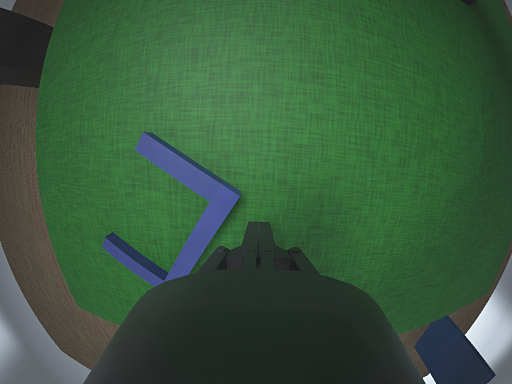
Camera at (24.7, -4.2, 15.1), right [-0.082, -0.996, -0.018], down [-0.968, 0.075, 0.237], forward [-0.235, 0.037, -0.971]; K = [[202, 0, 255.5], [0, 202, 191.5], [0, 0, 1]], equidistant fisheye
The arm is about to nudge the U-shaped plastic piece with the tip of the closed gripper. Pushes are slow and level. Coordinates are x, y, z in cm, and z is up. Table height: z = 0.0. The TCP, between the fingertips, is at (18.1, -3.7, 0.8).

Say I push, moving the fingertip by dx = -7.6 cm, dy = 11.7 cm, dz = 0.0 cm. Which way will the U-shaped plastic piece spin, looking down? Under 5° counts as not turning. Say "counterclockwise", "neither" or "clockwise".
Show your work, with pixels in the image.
The push goes from (258, 230) to (154, 297).
In the image, it goes mostly left.
The center of mass is at (170, 233).
The push's line passes below the center of mass.
Pushing left, below the center of mass, turns it clockwise.
Answer: clockwise

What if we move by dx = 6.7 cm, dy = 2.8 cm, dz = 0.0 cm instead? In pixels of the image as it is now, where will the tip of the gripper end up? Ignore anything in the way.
(211, 145)
